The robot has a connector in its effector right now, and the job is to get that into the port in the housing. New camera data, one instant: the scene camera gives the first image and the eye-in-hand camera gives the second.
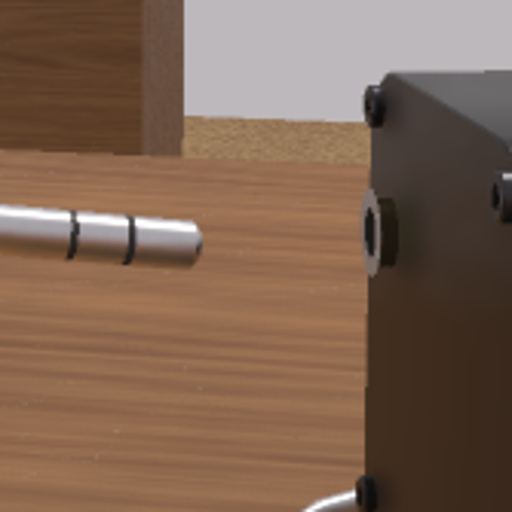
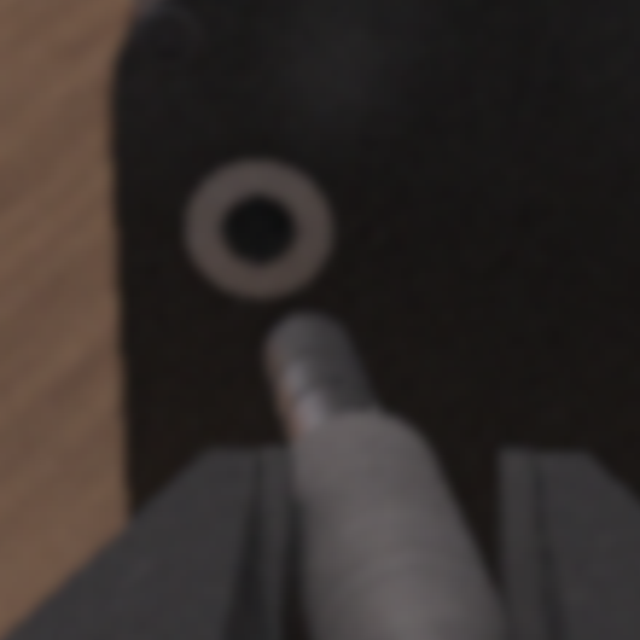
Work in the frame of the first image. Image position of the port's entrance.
(370, 232)
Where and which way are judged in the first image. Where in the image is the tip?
(196, 246)
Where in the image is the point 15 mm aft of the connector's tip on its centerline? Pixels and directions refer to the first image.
(83, 236)
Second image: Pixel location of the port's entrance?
(258, 229)
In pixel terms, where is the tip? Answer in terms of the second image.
(307, 353)
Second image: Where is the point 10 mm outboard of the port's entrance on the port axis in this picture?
(251, 277)
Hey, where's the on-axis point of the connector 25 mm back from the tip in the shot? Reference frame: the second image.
(347, 464)
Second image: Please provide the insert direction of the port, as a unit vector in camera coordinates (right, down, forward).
[0.02, -0.42, 0.91]
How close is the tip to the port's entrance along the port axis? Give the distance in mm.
23.9 mm
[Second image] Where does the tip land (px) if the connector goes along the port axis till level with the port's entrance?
(318, 232)
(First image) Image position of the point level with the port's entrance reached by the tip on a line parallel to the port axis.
(379, 242)
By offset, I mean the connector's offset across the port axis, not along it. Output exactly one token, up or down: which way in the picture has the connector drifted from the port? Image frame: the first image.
down
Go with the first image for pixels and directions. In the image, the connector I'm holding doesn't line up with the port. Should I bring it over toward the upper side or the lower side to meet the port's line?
upper
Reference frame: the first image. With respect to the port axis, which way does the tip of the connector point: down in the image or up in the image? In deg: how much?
6° down
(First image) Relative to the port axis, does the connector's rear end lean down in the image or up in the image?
up
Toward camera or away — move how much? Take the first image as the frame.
4.7 mm away from the camera.
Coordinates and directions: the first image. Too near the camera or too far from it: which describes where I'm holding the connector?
Too near the camera.
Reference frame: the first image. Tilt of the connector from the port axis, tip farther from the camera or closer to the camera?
farther
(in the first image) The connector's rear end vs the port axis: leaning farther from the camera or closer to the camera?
closer
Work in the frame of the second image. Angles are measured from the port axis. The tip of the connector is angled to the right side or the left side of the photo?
It is angled to the left side.
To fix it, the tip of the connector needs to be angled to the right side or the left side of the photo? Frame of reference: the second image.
It needs to be angled to the right side.
